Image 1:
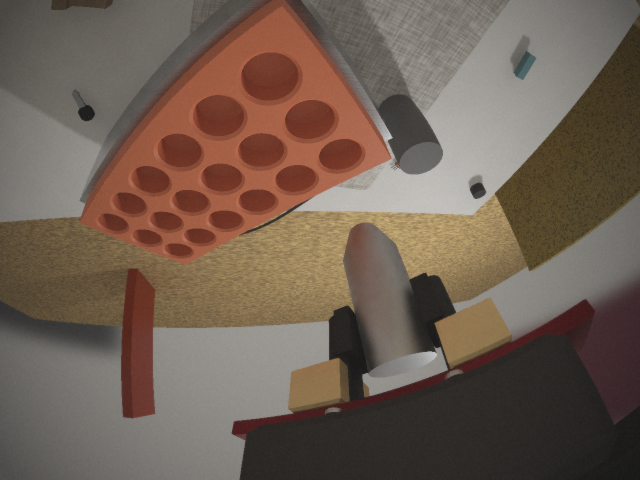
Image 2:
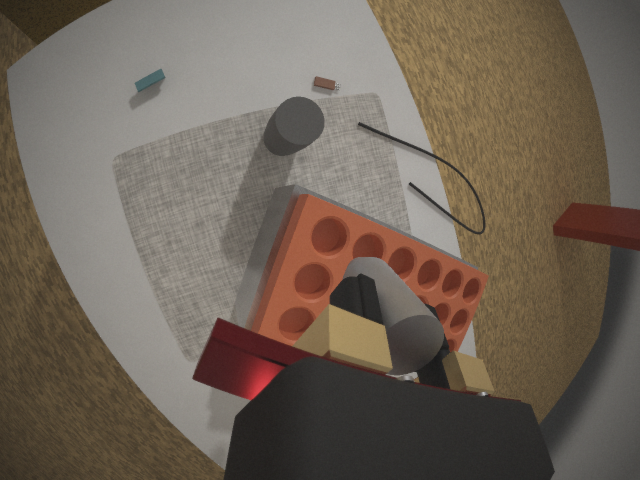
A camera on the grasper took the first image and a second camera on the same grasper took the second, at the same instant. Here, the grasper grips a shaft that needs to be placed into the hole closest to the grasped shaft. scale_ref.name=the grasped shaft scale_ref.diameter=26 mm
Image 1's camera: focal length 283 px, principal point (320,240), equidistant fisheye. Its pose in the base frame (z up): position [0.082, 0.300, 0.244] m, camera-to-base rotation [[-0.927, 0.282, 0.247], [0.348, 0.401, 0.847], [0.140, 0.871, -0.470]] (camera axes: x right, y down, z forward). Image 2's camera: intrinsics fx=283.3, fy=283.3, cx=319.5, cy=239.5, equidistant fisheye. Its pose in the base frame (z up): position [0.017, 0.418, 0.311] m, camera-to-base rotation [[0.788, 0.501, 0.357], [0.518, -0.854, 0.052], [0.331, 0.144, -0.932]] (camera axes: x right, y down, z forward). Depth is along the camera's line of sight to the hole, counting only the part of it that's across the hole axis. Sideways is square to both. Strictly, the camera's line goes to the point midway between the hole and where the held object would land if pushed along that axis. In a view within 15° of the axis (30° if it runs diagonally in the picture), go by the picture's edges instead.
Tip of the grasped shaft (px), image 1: (362,232)
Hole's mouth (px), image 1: (341,157)
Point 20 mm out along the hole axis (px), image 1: (347,179)
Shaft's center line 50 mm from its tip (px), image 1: (391,323)
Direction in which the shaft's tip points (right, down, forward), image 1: [-0.13, -0.73, 0.67]
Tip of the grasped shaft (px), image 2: (359,269)
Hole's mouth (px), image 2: (330,237)
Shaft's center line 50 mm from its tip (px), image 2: (392,319)
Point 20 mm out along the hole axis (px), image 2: (341,241)
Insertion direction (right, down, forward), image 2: [-0.33, -0.14, 0.93]
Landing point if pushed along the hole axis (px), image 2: (320,248)
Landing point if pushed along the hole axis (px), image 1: (339,144)
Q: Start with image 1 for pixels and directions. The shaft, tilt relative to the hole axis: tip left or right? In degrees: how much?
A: Left, 3°
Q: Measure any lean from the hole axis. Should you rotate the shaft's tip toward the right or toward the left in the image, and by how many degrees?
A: Toward the right, 3°
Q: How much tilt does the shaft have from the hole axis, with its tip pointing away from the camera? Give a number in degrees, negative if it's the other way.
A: 14
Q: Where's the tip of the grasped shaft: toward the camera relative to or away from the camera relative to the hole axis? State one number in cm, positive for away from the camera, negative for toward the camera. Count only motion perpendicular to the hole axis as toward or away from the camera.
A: -1.15
